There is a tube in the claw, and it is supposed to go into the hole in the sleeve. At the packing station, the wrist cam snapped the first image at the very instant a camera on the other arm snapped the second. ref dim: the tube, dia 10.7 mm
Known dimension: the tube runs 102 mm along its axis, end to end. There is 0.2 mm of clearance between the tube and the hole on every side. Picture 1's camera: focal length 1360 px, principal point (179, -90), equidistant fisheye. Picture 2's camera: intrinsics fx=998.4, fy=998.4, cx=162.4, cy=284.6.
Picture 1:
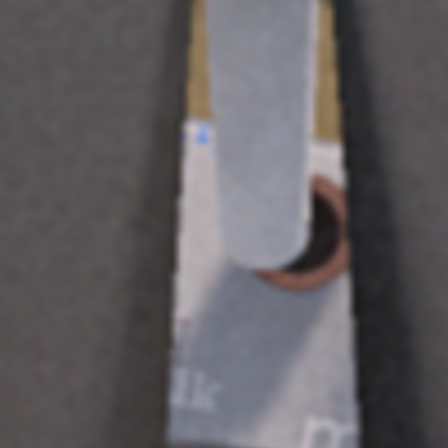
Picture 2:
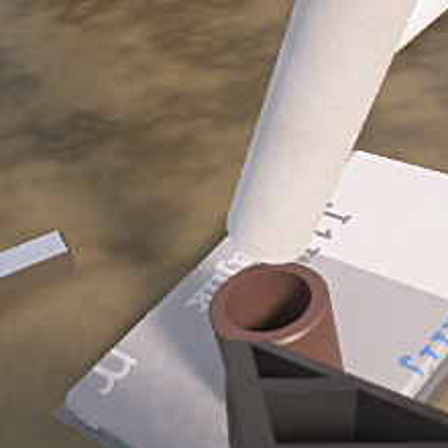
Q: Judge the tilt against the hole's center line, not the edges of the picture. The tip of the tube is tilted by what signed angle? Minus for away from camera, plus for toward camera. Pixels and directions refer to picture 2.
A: -17°
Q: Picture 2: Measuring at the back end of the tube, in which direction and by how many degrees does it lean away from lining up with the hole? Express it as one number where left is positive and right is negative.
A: -20°
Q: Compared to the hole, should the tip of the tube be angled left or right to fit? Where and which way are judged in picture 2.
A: Right.
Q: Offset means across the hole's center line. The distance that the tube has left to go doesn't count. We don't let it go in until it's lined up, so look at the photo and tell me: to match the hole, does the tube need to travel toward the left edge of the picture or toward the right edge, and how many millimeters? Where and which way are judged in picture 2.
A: Toward the left edge, 2 mm
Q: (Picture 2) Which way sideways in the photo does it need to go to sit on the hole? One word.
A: left
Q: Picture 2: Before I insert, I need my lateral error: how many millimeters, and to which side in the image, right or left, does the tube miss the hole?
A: 2 mm, right
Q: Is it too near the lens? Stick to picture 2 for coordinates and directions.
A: No
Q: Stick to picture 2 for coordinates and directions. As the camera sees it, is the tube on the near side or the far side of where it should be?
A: the far side
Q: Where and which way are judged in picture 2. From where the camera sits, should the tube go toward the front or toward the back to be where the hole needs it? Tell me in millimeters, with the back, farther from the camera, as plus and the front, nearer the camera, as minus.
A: -4 mm
